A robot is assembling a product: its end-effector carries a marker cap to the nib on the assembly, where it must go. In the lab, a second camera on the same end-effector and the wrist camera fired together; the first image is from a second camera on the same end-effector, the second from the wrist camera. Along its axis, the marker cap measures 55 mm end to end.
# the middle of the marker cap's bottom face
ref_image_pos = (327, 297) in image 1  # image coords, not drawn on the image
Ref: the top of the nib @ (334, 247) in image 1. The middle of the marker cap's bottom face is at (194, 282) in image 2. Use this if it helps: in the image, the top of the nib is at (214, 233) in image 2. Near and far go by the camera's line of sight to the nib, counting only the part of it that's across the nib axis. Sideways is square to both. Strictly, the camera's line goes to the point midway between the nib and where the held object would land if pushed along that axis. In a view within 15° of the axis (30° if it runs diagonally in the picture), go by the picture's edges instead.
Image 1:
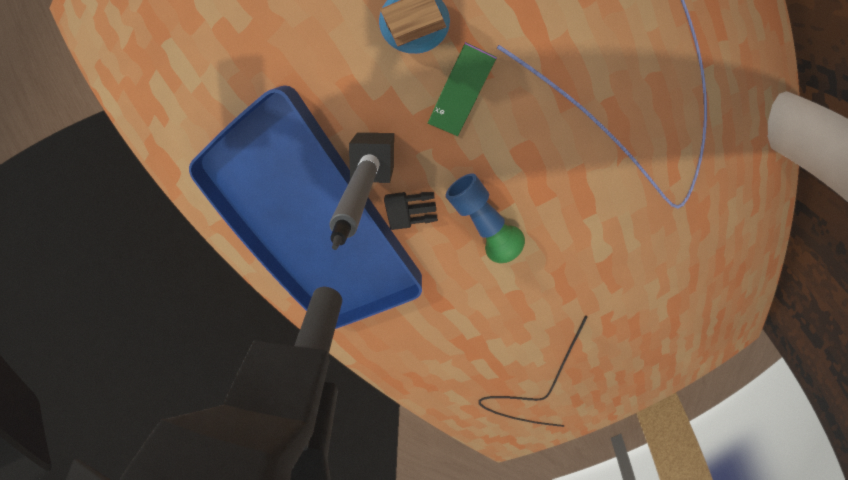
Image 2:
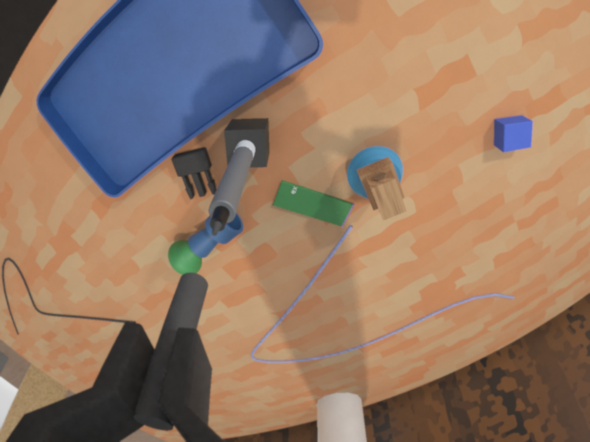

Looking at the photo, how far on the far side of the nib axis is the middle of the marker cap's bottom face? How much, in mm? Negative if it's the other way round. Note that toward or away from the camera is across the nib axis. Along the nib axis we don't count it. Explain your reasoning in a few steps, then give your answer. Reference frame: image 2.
Image 2: leading end at (194, 282), nib at (214, 233)
Image 1: leading end at (327, 297), nib at (334, 247)
Let g be the gap along the axis, d the offset away from image 2's camera, and s the offset to the right in image 2
s ≈ -1.3 mm
In image 2 it looks 19.6 mm out along the axis: 0.62 g + 0.79 d + 0.01 s = 19.6
In image 1 it looks 4.0 mm across the axis (right is positive): 1.0 d + 0.02 s = 4.0
Solving: g = 26.5 mm, d = 4.0 mm
So: 4.0

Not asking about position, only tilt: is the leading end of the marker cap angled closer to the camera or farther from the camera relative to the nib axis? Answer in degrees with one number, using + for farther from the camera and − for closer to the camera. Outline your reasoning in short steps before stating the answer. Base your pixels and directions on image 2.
Leading end at (194, 282)
50 mm back along its center line: (157, 408)
If it were straight, that would be at (157, 408)
The difference has a component of 0.0 px farther from the camera
At about 1.15 px/mm, that's 0.0 / 1.15 = 0.0 mm
Its rear end leans asin(0.0 / 50) = 0° that way
So: 0

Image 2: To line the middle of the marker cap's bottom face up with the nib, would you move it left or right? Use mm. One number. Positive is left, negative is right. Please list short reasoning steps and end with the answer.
Leading end at (194, 282), nib at (214, 233)
Gap along the axis ≈ 26.6 mm
Pushed straight on, it lands at (209, 239)
Its miss has a component of 3.0 px left
Scale that way ≈ 2.33 px/mm
Offset = 3.0 / 2.33 = 1.3 mm
So: -1.3
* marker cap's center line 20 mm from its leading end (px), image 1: (314, 341)
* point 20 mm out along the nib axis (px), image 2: (203, 264)
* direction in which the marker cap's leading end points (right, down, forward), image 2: [0.00, -0.55, 0.84]
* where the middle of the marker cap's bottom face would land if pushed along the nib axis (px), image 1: (342, 253)
